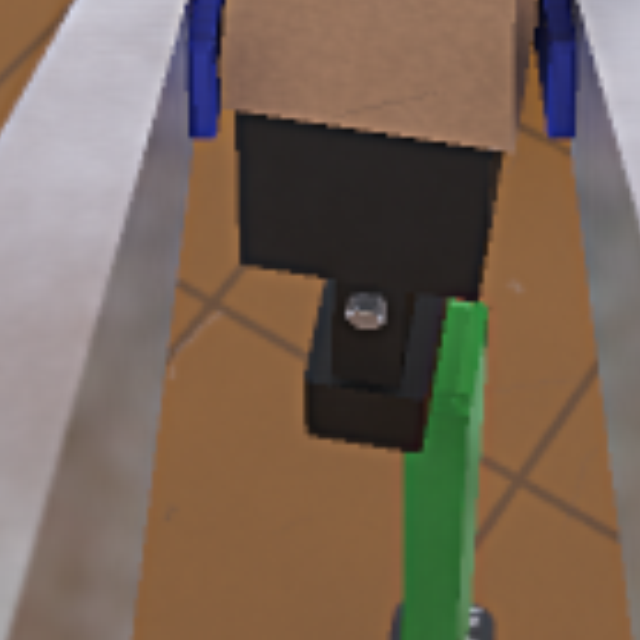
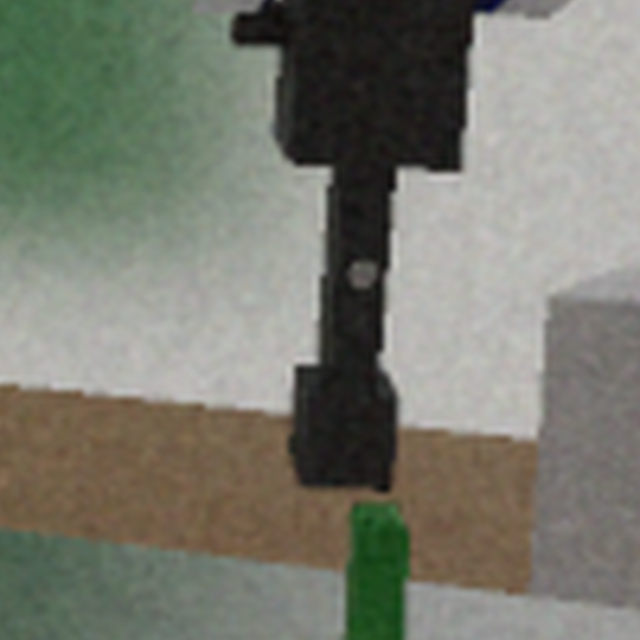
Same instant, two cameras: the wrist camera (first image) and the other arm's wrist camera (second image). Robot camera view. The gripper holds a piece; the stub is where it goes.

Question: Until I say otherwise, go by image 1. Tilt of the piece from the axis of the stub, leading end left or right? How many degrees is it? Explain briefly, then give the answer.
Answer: Leading end at [378, 363]
30 mm back along its center line: [386, 164]
If it were straight, that would be at [378, 148]
The difference has a component of 8.6 px right
At about 13.77 px/mm, that's 8.6 / 13.77 = 0.6 mm
Its tail end leans asin(0.6 / 30) = 1° that way, so its leading end points left
=> left, 1°
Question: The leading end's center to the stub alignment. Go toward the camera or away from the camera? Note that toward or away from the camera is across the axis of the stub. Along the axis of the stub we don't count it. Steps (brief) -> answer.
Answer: Image 1: leading end at [378, 363], stub at [447, 347]
Image 2: leading end at [339, 471], stub at [379, 511]
Let g be the gap along the axis, d the offset away from image 1's camera, and s the offset to the right in image 1
s ≈ -5.8 mm
In image 1 it looks -1.5 mm out along the axis: 0.52 g + 0.85 d + 0.02 s = -1.5
In image 2 it looks 3.9 mm out along the axis: 0.98 g + 0.21 d + 0.05 s = 3.9
Solving: g = 5.3 mm, d = -4.9 mm
=> away
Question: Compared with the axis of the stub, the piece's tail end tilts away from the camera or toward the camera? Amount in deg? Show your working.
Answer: Leading end at [378, 363]
30 mm back along its center line: [386, 164]
If it were straight, that would be at [378, 148]
The difference has a component of 15.9 px toward the camera
At about 11.15 px/mm, that's 15.9 / 11.15 = 1.4 mm
Its tail end leans asin(1.4 / 30) = 3° that way, so its leading end points away from the camera
=> toward, 3°
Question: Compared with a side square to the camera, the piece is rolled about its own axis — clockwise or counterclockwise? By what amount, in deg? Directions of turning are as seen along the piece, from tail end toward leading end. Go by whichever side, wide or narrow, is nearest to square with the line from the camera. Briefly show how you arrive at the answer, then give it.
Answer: Across its leading end, its midline runs from [321, 353] to [436, 372]
Square to the camera, that would run from [320, 360] to [437, 365]
So it's rolled about 8° clockwise
=> clockwise, 8°
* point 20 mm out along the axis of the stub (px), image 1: [453, 213]
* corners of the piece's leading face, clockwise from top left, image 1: [337, 274], [450, 292], [421, 456], [303, 437]
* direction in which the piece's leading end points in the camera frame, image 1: [-0.02, 0.64, 0.77]
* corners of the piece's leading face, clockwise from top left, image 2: [287, 452], [378, 456], [393, 492], [298, 488]
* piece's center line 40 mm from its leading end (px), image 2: [368, 79]
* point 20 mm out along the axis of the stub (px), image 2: [388, 323]
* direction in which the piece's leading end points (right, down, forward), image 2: [-0.05, 0.96, 0.28]
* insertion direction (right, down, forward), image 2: [-0.02, 0.97, 0.24]
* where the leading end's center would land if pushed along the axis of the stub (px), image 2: [337, 522]
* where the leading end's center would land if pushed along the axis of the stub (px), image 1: [378, 396]
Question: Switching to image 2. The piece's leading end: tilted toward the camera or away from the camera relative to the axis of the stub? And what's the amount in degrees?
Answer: away, 2°
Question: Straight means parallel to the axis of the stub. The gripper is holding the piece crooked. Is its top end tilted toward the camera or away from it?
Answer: toward
